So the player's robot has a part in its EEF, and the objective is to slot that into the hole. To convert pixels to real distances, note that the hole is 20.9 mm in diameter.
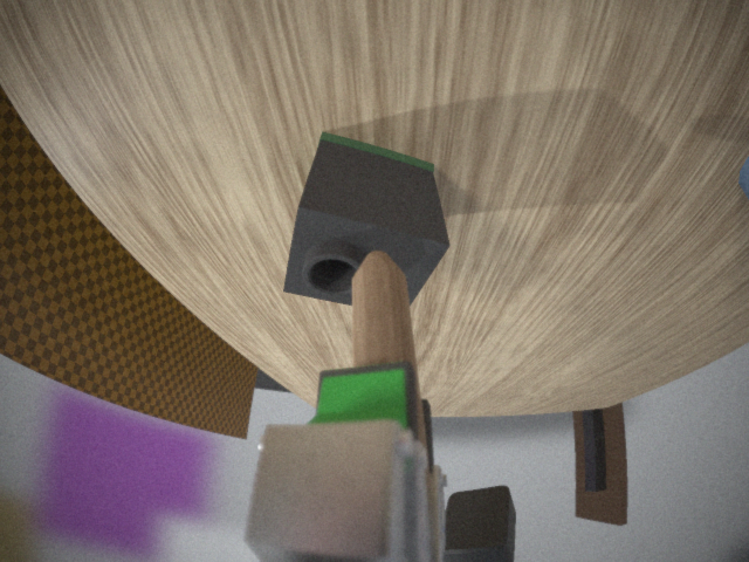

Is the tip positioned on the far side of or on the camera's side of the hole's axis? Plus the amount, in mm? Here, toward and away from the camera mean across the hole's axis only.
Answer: 21.1 mm to the camera's side
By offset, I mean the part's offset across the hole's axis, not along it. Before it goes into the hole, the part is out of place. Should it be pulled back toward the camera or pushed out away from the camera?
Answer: Pushed out
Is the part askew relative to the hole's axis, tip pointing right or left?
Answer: left
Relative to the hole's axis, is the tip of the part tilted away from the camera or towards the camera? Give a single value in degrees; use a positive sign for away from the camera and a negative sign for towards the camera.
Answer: -1
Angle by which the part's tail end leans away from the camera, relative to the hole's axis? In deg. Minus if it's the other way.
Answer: 1
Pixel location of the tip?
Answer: (377, 258)
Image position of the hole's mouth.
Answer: (334, 277)
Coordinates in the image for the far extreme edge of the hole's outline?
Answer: (334, 293)
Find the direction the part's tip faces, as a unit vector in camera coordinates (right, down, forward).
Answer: [-0.06, -0.78, 0.62]
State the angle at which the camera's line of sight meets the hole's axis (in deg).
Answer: 49
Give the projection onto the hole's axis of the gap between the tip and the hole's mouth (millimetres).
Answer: 7.9
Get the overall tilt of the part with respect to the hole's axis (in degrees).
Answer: 4
